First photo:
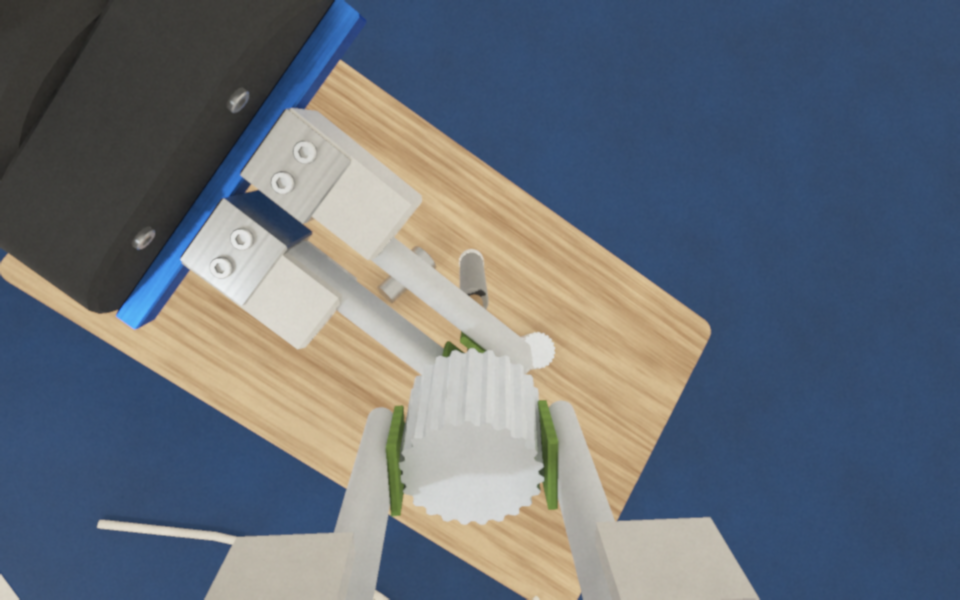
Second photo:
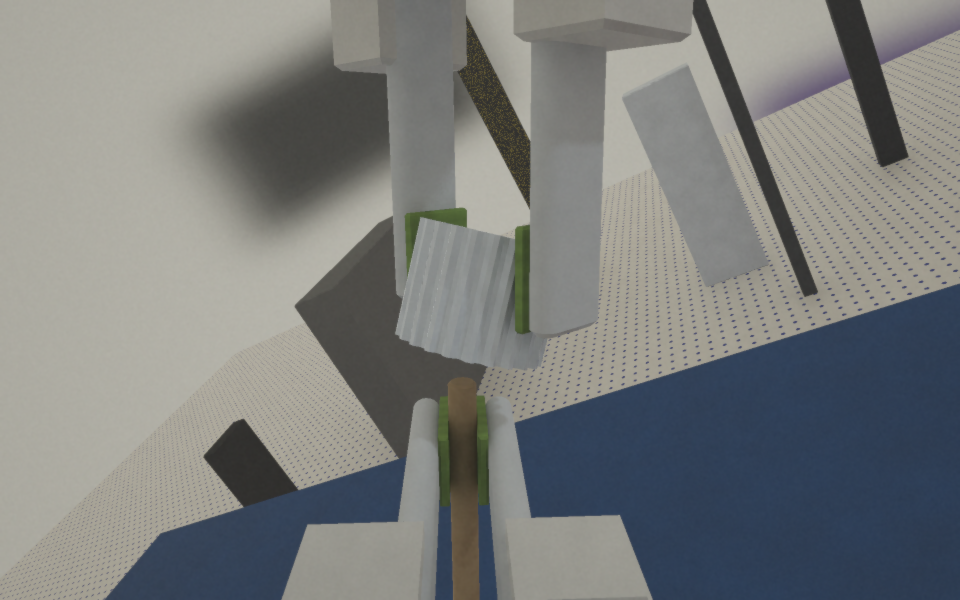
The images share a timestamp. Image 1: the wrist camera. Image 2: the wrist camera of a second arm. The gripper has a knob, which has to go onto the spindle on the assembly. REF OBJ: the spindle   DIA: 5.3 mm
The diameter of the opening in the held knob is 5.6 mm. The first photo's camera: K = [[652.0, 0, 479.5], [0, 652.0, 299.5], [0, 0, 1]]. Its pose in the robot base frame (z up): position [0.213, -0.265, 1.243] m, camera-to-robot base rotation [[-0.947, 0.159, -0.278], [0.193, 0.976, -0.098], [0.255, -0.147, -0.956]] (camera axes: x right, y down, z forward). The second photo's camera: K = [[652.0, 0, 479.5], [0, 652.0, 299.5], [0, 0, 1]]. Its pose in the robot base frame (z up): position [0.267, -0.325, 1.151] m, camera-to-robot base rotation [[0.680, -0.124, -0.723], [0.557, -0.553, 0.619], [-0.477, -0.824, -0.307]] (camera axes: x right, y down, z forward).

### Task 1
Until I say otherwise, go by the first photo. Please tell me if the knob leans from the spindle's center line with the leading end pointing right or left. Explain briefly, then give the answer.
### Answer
Leading end at (474, 400)
20 mm back along its center line: (470, 472)
If it were straight, that would be at (477, 448)
The difference has a component of 7.9 px left
At about 5.51 px/mm, that's 7.9 / 5.51 = 1.4 mm
Its rear end leans asin(1.4 / 20) = 4° that way, so its leading end points right
Answer: right
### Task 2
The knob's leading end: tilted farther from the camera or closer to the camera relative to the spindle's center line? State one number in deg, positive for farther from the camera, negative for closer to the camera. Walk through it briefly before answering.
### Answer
If it were straight, the knob would be seen about 26° from end-on
It's seen about 41° from end-on
Its rear end leans 41 - 26 = 15° farther from the camera, so its leading end points closer to the camera
Answer: -15
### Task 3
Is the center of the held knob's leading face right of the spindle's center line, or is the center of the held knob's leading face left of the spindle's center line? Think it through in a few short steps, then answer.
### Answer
Leading end at (474, 400), spindle at (479, 384)
Gap along the axis ≈ 6.7 mm
Pushed straight on, it lands at (474, 386)
Its miss has a component of 6.0 px left
Scale that way ≈ 4.57 px/mm
Offset = 6.0 / 4.57 = 1.3 mm
Answer: left
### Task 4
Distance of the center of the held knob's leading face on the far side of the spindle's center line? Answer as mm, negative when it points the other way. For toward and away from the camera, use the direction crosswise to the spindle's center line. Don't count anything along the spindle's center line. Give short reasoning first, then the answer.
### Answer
The first photo: leading end at (474, 400), spindle at (479, 384)
The second photo: leading end at (468, 347), spindle at (461, 381)
Let g be the gap along the axis, d the offset away from the first photo's camera, and s the offset to the right in the first photo
s ≈ -1.3 mm
In the first photo it looks 3.2 mm out along the axis: 0.41 g + 0.91 d + 0.01 s = 3.2
In the second photo it looks 6.0 mm out along the axis: 0.93 g + 0.24 d + 0.26 s = 6.0
Solving: g = 6.7 mm, d = 0.5 mm
Answer: +0.5
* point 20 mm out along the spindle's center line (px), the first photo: (483, 427)
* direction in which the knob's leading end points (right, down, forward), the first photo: [0.03, -0.53, 0.85]
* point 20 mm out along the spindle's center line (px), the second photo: (459, 274)
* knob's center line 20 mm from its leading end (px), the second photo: (493, 238)
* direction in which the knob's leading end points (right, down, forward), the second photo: [-0.22, 0.97, 0.11]
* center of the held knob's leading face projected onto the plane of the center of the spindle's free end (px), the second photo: (469, 382)
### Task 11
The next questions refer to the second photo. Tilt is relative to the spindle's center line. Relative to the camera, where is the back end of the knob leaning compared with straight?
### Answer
Away from the camera
